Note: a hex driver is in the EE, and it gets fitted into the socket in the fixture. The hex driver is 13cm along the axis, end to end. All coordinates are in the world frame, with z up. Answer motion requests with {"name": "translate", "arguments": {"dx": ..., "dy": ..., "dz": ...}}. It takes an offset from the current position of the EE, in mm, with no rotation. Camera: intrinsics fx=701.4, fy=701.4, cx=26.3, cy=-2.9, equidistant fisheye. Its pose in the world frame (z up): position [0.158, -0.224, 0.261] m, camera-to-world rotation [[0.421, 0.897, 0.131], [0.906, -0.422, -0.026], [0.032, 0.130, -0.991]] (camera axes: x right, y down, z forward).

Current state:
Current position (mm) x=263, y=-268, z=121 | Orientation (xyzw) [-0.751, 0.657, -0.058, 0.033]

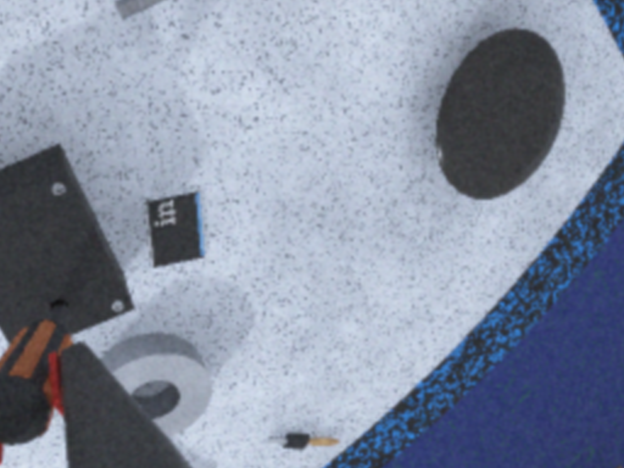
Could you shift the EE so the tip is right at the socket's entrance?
{"name": "translate", "arguments": {"dx": -2, "dy": 0, "dz": -2}}

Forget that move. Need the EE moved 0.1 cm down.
{"name": "translate", "arguments": {"dx": 0, "dy": 0, "dz": -1}}

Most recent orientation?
[-0.751, 0.657, -0.058, 0.033]
